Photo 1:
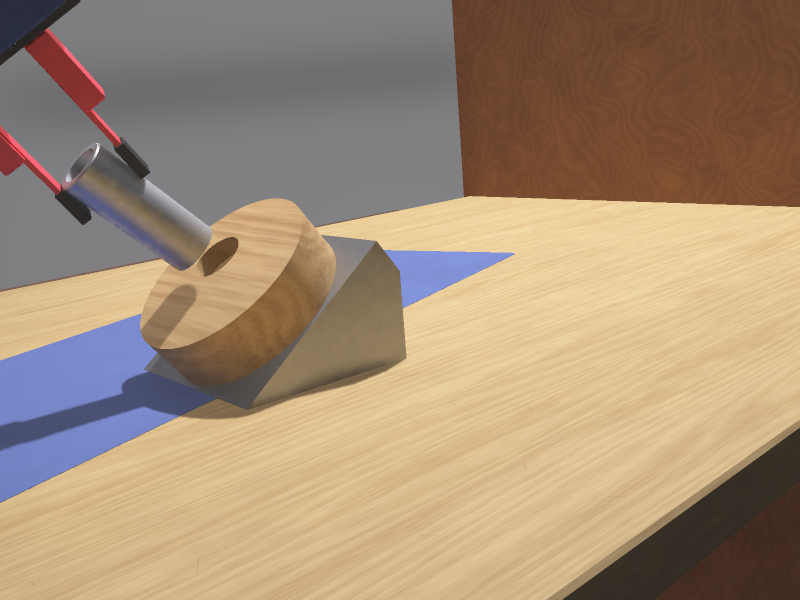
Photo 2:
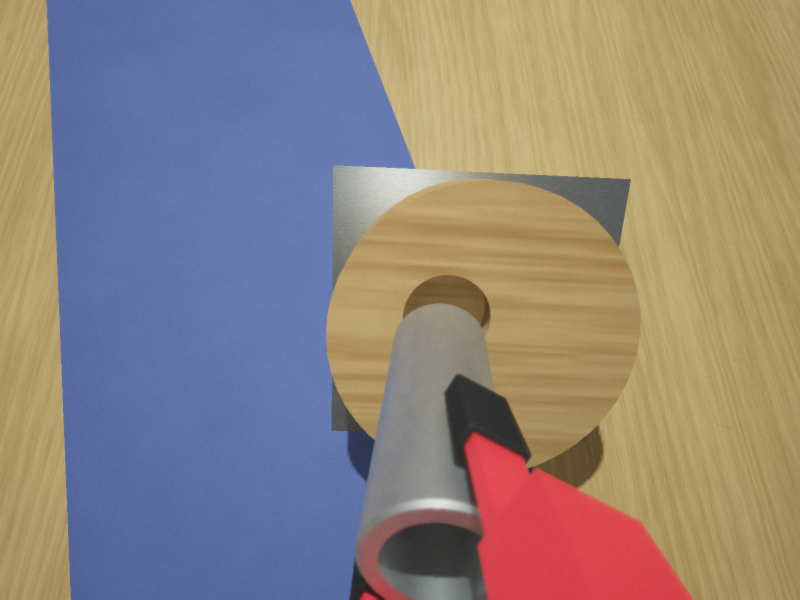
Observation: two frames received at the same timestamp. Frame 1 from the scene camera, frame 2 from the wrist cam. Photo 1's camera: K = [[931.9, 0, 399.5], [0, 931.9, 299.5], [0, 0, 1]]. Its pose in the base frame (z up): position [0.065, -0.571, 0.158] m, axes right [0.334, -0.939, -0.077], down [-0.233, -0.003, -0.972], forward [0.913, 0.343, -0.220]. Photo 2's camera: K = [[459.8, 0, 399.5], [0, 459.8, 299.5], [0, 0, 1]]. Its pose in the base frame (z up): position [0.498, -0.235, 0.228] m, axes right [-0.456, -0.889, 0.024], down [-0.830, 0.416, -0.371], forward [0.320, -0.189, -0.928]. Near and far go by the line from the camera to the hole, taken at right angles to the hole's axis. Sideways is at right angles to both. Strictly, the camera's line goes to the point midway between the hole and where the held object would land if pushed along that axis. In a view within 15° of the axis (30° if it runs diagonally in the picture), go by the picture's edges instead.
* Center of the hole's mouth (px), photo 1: [216, 256]
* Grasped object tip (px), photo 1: [193, 248]
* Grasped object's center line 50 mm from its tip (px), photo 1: [124, 198]
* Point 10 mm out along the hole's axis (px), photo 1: [206, 245]
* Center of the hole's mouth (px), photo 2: [446, 317]
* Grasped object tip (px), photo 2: [439, 345]
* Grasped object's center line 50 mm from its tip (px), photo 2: [438, 448]
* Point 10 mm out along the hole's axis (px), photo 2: [449, 326]
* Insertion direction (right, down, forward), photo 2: [0.00, -0.27, 0.96]
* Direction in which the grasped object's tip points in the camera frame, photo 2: [0.08, -0.42, 0.91]
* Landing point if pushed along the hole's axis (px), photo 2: [436, 332]
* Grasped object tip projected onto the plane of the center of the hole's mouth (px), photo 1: [207, 263]
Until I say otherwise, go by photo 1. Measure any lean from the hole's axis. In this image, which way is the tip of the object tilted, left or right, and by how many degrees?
Right, 10 degrees
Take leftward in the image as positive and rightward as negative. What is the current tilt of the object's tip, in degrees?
-10°
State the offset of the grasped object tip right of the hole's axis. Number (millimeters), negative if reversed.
-6.5
